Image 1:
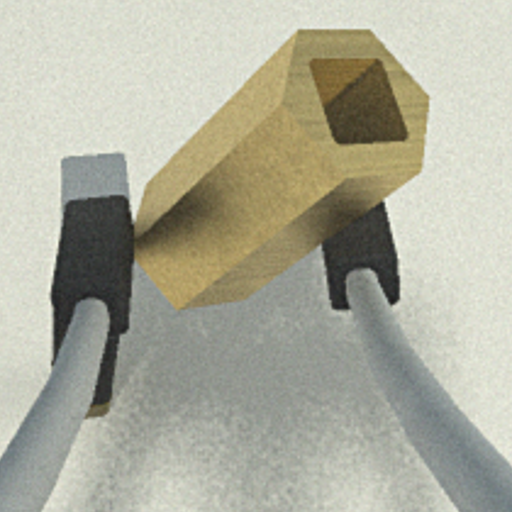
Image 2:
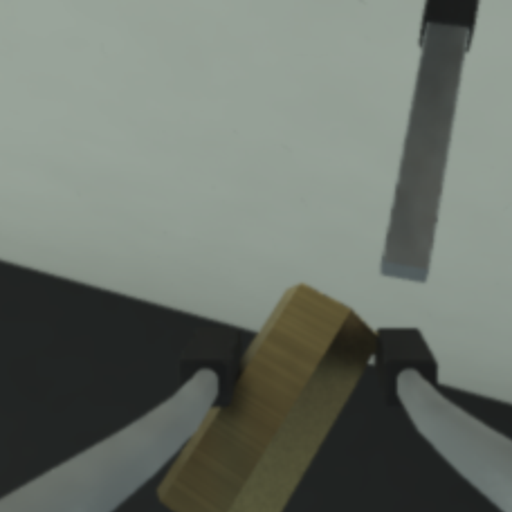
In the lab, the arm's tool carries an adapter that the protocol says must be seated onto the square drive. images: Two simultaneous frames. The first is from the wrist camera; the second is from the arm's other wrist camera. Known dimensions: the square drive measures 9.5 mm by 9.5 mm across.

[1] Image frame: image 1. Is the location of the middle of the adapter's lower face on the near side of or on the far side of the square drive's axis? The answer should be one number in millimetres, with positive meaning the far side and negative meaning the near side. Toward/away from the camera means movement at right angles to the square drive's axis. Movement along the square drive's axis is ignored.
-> -13.2
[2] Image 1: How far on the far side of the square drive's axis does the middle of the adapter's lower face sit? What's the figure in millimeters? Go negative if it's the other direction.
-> -13.2
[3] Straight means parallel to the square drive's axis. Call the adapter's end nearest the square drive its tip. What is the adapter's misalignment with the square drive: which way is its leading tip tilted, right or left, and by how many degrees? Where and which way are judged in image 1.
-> Left, 19 degrees
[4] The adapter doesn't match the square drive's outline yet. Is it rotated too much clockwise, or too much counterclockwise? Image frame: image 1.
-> It's rotated too much counterclockwise.
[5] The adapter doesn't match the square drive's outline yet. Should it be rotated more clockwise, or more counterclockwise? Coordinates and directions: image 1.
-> It should be rotated more clockwise.
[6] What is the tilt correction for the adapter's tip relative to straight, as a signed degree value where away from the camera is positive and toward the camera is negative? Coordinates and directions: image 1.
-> +2°
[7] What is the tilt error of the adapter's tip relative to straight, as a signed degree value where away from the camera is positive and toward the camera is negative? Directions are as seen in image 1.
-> -2°
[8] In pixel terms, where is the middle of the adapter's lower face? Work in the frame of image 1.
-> (193, 242)
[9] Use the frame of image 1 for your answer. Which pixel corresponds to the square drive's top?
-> (95, 183)
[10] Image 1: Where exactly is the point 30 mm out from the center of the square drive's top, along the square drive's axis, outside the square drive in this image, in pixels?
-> (103, 78)
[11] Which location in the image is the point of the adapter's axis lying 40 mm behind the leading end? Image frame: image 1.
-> (357, 101)
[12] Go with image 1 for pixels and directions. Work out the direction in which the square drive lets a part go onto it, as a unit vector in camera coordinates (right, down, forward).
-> [-0.15, 0.59, 0.80]
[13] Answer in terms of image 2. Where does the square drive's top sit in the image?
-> (403, 272)
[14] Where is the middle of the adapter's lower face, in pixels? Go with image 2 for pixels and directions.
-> (333, 312)
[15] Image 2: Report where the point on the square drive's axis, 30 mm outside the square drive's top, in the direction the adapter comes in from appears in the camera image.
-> (377, 421)
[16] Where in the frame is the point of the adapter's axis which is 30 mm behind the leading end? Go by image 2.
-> (239, 465)
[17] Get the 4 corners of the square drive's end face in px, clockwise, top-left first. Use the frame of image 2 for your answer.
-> (381, 261), (429, 269), (425, 283), (380, 274)
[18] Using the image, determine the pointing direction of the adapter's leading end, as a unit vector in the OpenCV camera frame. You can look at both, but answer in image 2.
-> [0.52, -0.81, 0.27]
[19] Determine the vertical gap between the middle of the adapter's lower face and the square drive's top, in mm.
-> 14.5 mm
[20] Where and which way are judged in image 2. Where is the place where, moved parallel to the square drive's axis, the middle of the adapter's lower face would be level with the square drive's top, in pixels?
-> (349, 235)
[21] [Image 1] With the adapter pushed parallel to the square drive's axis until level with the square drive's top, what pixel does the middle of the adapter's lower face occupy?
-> (183, 283)
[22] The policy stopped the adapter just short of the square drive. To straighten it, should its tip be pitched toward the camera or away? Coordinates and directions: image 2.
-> Its tip should be pitched toward the camera.
